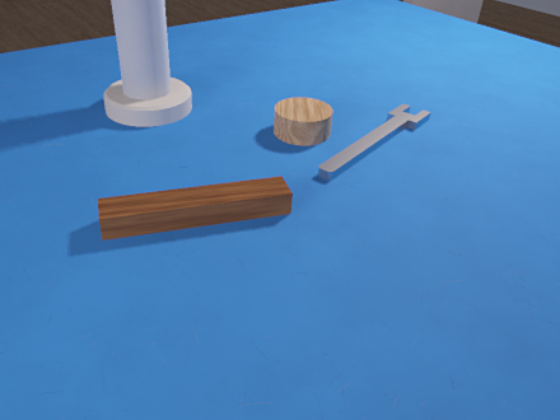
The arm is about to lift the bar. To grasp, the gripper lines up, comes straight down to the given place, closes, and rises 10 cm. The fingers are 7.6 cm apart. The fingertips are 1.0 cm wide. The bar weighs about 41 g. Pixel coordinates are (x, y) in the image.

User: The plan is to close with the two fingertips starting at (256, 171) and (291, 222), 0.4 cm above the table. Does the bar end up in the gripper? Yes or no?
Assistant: Yes
